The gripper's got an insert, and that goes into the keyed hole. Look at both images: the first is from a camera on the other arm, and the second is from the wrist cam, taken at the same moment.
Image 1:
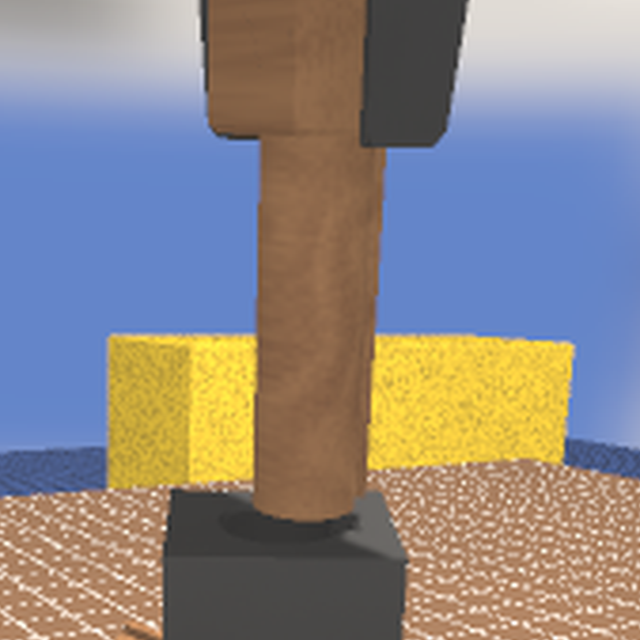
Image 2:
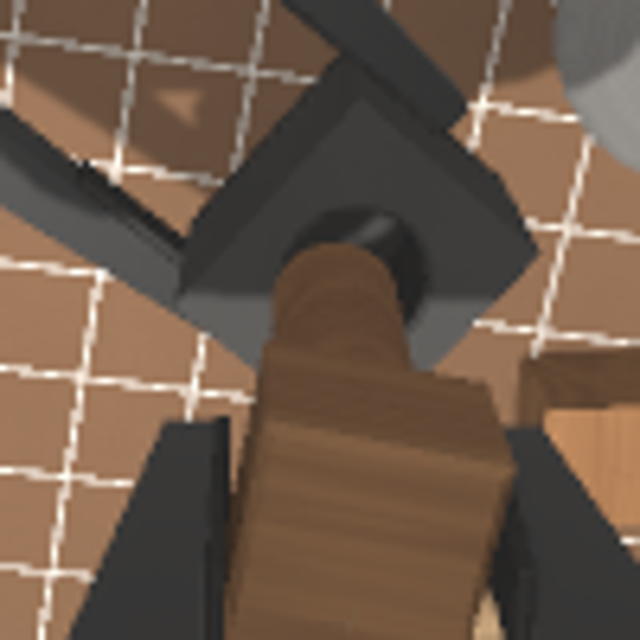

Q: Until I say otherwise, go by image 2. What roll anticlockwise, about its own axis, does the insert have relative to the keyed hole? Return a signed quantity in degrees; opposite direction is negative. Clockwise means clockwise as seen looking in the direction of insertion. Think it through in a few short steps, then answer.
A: Across its tip, its midline runs from (273, 291) to (395, 315)
Matched to the keyed hole, that would run from (287, 263) to (381, 341)
So it's rolled about 29° anticlockwise
So: +29
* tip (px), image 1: (303, 503)
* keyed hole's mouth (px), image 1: (280, 521)
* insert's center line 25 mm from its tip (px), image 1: (309, 336)
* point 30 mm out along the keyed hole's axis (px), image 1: (286, 322)
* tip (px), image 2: (334, 303)
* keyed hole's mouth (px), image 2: (357, 280)
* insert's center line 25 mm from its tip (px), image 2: (342, 370)
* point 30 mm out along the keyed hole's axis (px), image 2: (369, 358)
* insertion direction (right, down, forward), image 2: [0.01, -0.27, 0.96]
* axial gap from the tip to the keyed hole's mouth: 3.3 mm
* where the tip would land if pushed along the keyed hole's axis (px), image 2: (333, 295)
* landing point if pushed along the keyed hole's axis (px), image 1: (302, 523)

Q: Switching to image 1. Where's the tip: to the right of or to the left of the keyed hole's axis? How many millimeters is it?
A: 3.4 mm right

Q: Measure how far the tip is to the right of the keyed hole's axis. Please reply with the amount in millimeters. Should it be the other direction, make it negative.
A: +3.4
